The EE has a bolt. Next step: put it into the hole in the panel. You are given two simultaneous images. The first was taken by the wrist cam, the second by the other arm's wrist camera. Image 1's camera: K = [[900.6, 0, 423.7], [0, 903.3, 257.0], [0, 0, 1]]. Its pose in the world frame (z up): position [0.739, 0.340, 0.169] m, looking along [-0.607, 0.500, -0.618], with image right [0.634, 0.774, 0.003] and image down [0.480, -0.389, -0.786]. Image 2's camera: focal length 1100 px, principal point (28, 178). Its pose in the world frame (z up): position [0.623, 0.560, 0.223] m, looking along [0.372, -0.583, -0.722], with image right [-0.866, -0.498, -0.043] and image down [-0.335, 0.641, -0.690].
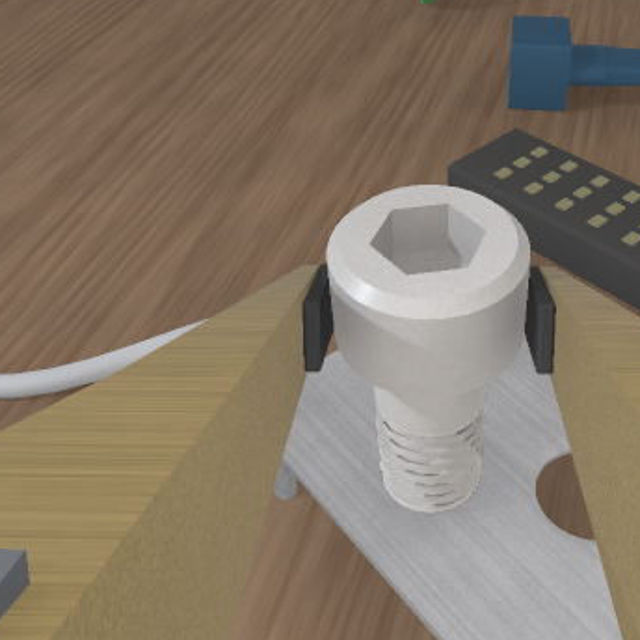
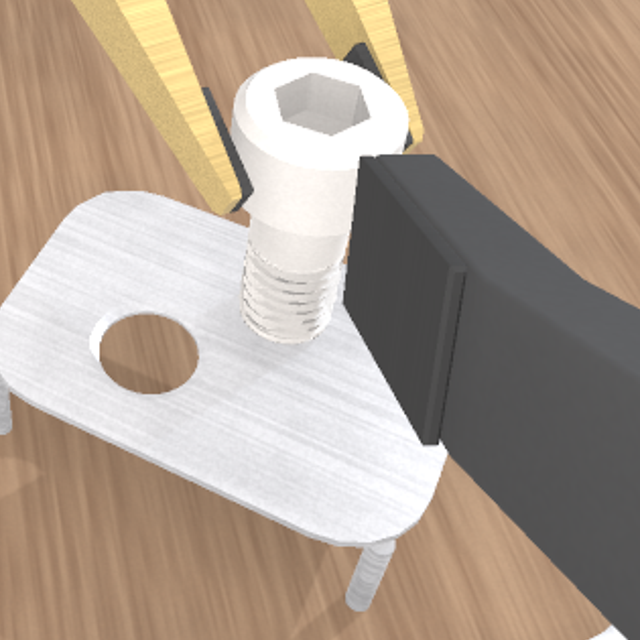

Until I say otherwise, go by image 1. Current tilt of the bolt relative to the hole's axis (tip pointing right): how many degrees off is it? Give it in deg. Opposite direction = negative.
0.5
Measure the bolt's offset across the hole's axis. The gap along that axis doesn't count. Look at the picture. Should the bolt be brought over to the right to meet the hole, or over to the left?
right
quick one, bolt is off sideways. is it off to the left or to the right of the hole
to the left
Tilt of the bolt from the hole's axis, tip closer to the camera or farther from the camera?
farther
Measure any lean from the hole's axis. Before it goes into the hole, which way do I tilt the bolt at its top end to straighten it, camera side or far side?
Far side
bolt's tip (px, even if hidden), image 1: (431, 472)
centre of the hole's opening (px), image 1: (591, 489)
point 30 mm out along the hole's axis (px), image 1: (612, 378)
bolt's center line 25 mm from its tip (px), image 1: (430, 385)
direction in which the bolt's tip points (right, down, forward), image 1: [0.01, 0.76, 0.65]
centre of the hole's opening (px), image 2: (148, 348)
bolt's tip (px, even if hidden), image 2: (283, 310)
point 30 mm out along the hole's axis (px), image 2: (154, 258)
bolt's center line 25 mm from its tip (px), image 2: (298, 230)
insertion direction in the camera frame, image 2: [0.04, 0.69, 0.72]
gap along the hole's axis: 1.3 mm
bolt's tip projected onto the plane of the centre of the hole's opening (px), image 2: (283, 314)
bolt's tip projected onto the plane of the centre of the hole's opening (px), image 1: (431, 476)
